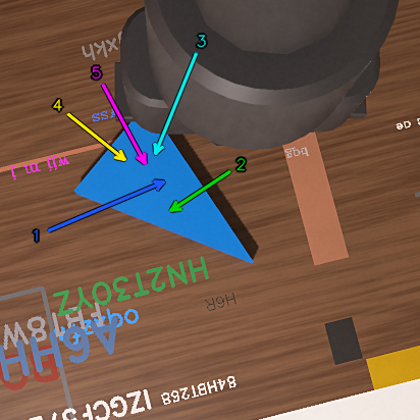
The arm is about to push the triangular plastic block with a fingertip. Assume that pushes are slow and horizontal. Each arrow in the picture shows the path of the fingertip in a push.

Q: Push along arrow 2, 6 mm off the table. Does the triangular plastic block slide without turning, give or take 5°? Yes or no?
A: No
